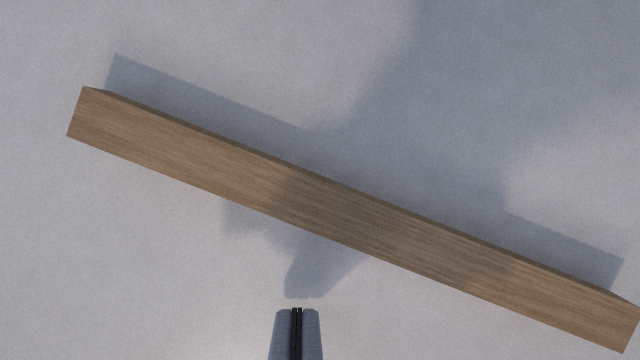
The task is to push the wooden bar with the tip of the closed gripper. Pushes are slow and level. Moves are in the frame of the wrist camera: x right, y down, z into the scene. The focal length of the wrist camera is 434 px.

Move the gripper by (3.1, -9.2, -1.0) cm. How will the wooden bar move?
It slides, and turns clockwise by about 30° (seen from above).

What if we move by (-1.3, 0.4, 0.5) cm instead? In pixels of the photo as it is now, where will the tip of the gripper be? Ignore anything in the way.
(263, 321)
